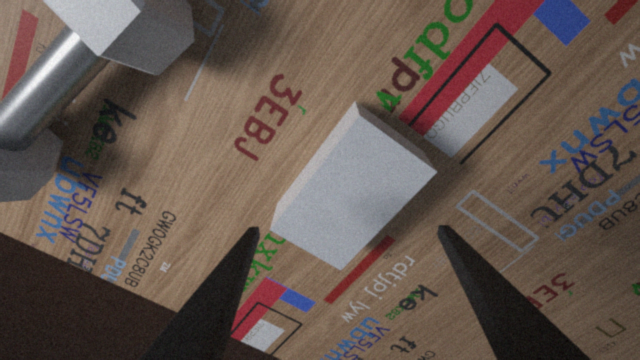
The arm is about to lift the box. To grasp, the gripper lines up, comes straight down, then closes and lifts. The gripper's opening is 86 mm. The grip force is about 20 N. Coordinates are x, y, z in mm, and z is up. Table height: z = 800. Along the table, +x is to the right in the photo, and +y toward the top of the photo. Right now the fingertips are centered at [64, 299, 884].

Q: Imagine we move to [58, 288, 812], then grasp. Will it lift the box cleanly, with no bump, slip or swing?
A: No.
